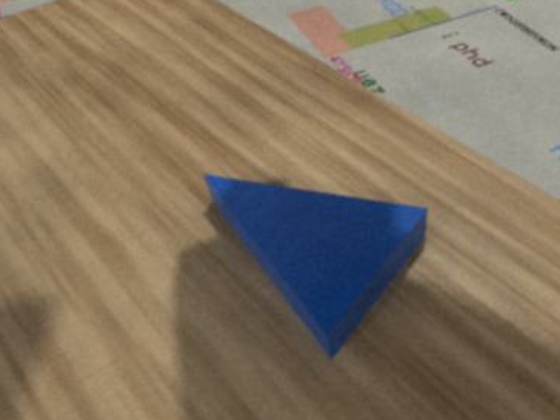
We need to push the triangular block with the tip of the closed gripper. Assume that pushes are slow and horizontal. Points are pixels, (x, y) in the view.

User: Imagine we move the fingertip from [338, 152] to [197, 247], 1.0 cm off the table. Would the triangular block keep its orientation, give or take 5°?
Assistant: No
